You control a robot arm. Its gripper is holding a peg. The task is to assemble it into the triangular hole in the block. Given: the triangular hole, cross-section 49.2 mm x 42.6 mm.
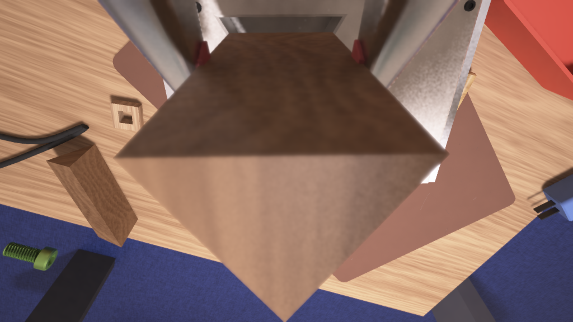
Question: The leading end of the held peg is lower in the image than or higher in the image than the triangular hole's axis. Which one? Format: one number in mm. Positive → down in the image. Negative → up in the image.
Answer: 2
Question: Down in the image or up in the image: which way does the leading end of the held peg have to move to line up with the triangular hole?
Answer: Up
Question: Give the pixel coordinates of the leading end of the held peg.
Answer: [281, 63]
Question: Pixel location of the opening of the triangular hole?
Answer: [281, 54]
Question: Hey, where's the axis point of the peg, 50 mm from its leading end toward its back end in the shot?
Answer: [281, 108]
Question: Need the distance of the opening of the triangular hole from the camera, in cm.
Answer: 13.3 cm
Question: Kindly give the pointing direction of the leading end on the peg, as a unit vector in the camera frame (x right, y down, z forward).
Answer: [-0.02, -0.52, 0.85]
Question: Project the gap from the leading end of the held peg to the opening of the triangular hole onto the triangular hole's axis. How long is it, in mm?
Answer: Unclear from nearly end-on: roughly 0 to 13 mm. A look from the side would help.
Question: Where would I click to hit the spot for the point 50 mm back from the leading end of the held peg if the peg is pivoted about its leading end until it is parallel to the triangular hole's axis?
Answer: [281, 108]
